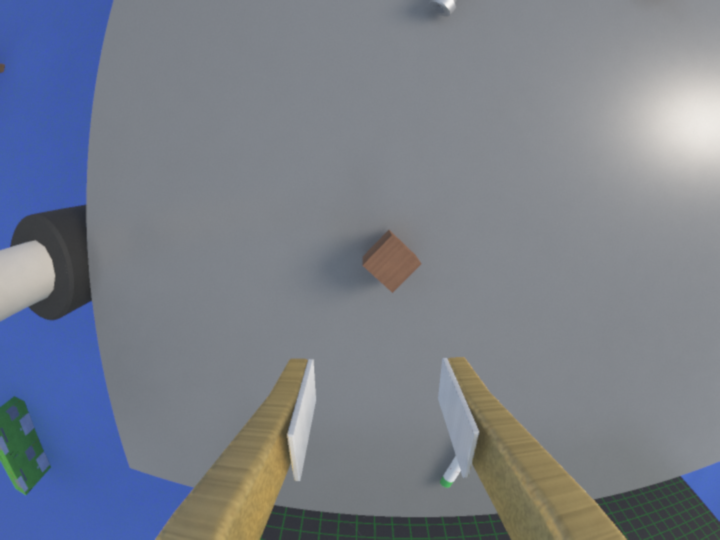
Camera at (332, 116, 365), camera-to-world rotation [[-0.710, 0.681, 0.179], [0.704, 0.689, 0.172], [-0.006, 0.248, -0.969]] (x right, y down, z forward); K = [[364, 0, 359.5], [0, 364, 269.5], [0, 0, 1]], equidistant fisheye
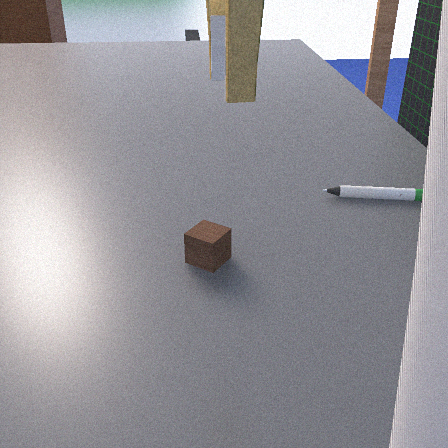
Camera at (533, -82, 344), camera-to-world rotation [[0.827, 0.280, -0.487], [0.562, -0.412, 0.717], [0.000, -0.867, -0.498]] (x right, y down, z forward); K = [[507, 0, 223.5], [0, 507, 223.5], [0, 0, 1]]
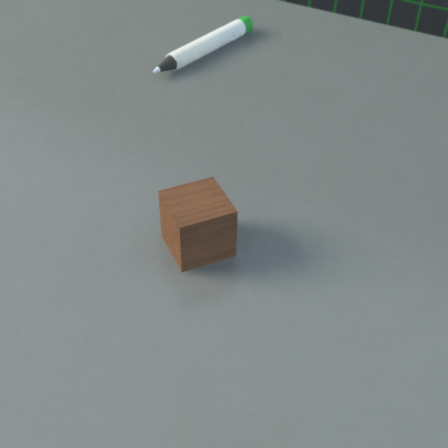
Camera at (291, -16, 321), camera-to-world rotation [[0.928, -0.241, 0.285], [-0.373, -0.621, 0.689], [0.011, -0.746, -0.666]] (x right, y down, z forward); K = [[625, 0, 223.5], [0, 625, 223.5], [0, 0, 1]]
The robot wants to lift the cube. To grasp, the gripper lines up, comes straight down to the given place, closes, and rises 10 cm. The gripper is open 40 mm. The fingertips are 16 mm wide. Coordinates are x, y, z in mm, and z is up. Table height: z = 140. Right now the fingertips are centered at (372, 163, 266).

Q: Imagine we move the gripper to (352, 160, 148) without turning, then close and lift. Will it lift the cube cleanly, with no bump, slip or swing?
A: Yes.

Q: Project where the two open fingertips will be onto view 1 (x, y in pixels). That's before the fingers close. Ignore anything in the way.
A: (357, 253) and (422, 253)
